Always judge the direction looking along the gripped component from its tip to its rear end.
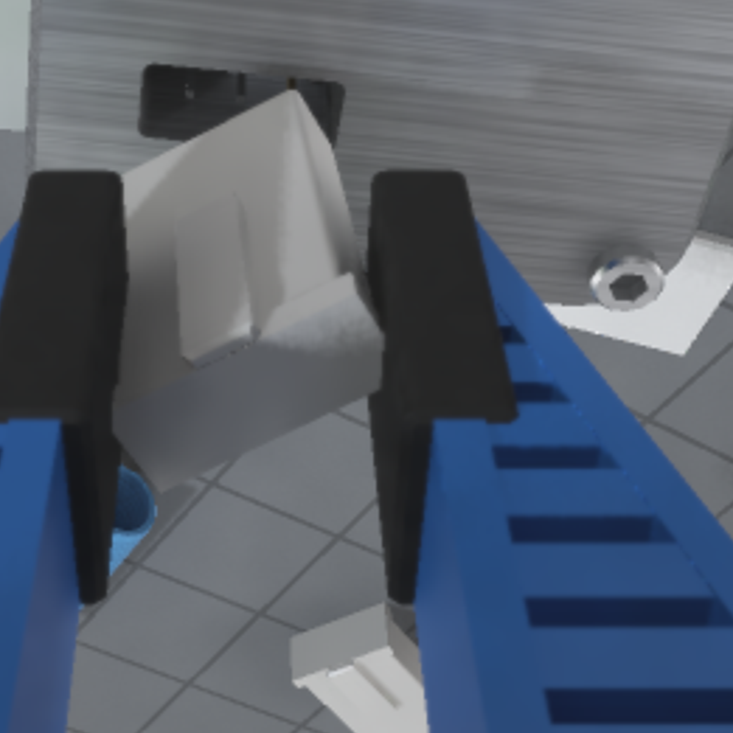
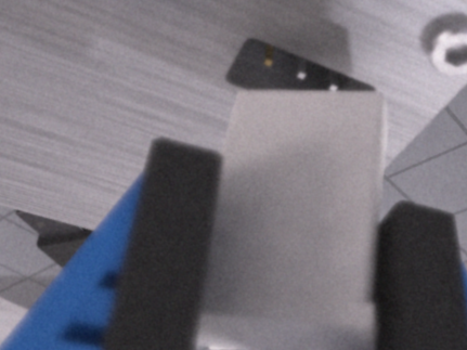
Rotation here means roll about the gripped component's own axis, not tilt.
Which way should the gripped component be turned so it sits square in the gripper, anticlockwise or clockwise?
anticlockwise
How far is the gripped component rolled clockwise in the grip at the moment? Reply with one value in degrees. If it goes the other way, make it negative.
+28
